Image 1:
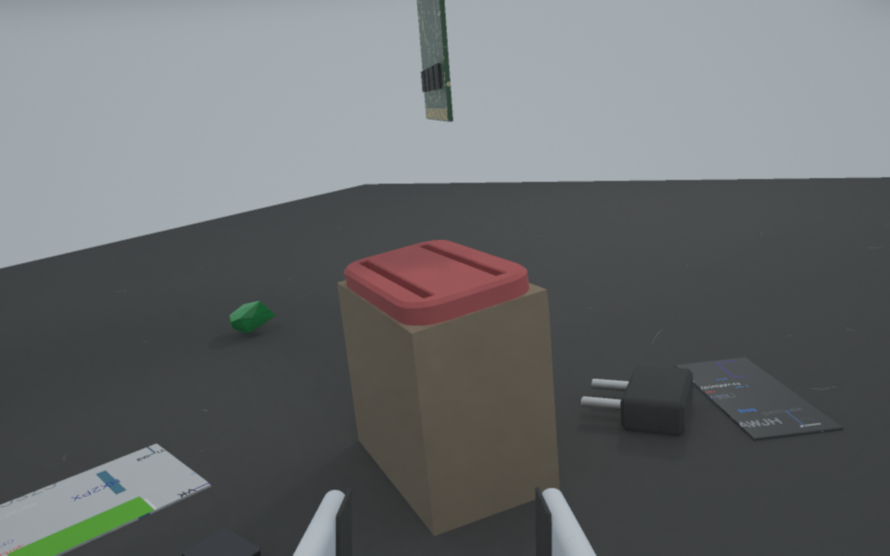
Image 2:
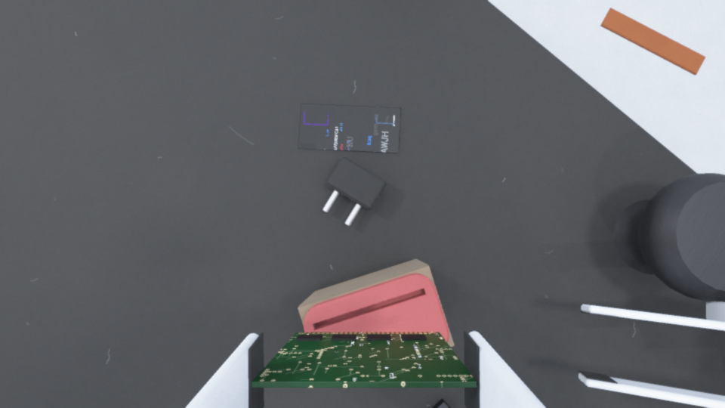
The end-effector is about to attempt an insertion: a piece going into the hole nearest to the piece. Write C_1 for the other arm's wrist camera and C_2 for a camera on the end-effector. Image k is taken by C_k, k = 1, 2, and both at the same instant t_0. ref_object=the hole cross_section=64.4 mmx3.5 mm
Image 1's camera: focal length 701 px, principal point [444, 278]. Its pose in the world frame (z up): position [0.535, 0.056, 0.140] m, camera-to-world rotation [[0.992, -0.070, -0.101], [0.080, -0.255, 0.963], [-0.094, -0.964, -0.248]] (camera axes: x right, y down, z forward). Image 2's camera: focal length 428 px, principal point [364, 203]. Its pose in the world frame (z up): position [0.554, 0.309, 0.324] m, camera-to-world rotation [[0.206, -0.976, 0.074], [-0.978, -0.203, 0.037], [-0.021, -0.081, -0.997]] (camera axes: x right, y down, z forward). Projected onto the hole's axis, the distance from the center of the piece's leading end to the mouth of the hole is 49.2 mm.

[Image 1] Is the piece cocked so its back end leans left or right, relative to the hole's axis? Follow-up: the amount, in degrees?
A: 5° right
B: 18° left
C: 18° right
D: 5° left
A
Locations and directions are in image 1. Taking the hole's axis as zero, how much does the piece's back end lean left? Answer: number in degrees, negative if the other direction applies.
-5
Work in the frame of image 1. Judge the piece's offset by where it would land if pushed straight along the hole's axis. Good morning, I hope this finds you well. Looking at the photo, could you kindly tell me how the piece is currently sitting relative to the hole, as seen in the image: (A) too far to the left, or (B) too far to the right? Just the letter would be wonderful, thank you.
B
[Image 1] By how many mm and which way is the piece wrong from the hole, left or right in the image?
1.4 mm right
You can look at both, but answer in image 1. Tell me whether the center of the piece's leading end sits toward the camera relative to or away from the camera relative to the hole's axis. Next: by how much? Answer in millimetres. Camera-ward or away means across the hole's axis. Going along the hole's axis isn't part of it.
Away, 1.8 mm
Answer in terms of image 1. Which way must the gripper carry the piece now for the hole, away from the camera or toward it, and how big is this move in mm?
Toward the camera, 1.8 mm.
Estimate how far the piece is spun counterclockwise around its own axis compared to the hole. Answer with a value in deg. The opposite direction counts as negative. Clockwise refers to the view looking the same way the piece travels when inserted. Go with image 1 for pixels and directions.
-17
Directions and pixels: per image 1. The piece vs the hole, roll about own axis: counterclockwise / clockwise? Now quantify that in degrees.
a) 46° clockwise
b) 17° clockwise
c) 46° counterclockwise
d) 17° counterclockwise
b
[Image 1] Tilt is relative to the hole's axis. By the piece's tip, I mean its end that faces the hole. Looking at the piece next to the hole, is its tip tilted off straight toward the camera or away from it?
Its tip is tilted off toward the camera.
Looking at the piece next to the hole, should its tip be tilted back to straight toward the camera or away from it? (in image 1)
Its tip should be tilted back away from the camera.
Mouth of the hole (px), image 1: [457, 257]
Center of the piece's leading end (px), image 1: [438, 120]
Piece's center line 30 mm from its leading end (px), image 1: [431, 28]
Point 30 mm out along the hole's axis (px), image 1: [443, 176]
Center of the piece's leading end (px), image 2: [367, 333]
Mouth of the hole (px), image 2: [369, 309]
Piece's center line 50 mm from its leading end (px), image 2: [364, 365]
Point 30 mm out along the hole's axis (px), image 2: [370, 325]
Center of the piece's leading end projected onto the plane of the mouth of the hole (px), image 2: [366, 306]
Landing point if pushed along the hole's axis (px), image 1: [461, 255]
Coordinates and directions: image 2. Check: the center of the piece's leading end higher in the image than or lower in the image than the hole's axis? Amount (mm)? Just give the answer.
Higher, 1.6 mm
